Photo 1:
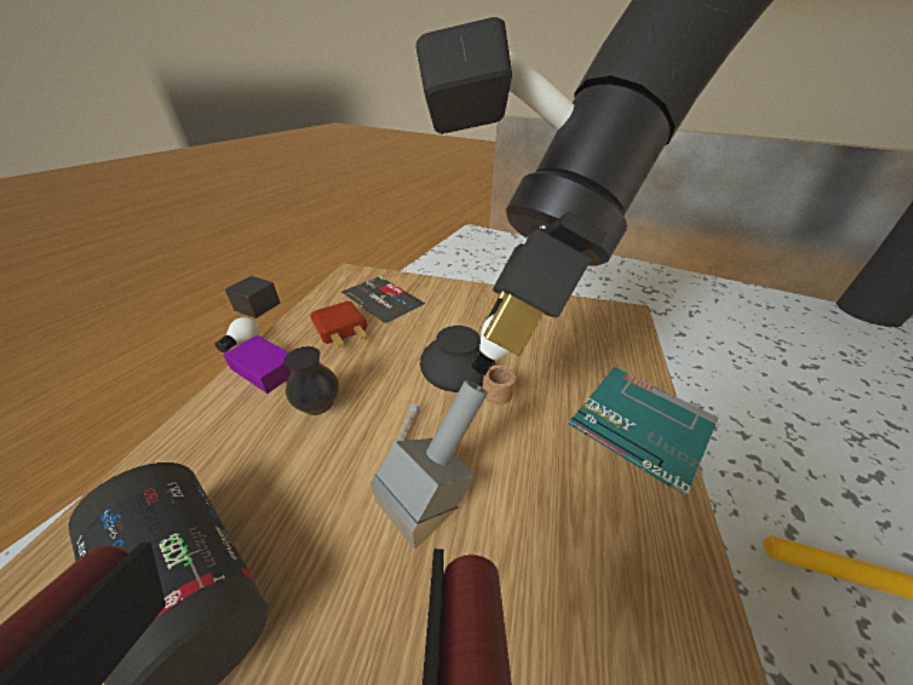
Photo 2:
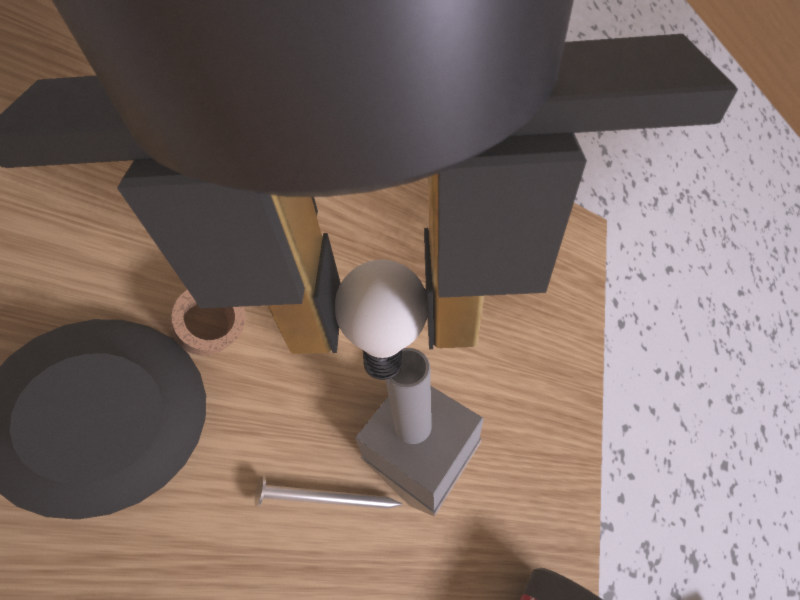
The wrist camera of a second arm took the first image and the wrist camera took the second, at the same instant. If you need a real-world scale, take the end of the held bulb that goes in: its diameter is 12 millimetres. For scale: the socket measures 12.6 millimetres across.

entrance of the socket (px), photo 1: [476, 386]
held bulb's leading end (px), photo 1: [477, 370]
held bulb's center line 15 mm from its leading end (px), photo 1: [491, 350]
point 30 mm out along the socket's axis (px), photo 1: [501, 341]
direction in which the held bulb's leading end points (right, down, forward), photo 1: [-0.54, 0.82, 0.19]
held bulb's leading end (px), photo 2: [382, 364]
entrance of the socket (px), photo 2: [406, 367]
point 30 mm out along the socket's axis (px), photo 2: [401, 311]
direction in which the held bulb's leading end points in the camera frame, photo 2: [-0.02, 0.68, 0.73]
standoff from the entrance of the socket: 7.4 mm
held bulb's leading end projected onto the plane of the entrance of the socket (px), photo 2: [384, 376]
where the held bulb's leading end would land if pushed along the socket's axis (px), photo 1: [471, 381]

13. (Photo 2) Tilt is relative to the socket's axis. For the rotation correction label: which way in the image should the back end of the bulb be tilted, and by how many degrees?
Left, 5°

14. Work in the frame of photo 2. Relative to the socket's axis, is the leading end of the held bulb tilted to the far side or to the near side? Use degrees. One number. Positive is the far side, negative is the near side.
-4

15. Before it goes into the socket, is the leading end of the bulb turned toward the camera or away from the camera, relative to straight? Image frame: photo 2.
toward

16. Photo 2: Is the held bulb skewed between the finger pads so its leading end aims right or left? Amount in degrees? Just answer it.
left, 5°

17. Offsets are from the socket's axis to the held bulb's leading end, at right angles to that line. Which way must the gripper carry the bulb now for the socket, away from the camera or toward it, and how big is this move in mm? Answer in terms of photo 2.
Away from the camera, 2.1 mm.

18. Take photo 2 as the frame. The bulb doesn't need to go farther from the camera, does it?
Yes, it does.

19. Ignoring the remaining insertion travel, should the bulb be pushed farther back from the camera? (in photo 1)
No.
